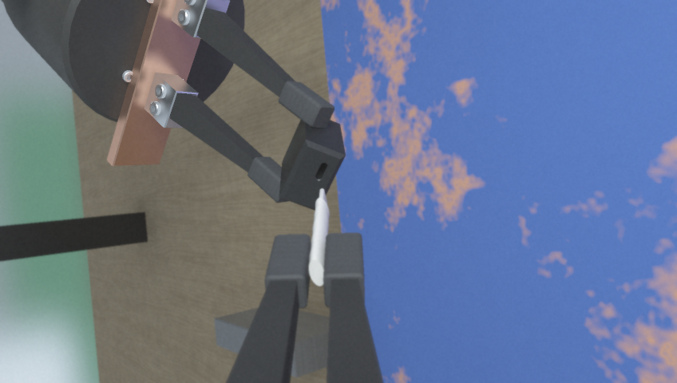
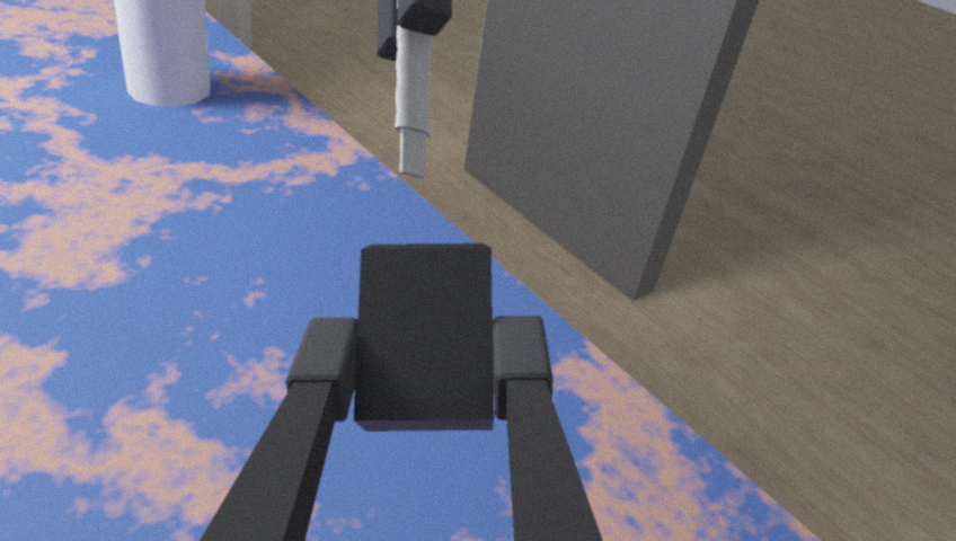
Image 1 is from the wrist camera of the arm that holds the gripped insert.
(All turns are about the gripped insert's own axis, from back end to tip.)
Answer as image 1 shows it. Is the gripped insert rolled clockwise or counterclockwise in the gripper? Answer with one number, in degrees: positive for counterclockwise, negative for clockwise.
9
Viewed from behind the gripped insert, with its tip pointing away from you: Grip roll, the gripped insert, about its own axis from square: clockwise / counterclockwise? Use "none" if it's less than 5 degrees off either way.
counterclockwise
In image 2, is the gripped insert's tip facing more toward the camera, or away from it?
toward
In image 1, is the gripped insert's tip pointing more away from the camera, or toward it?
away
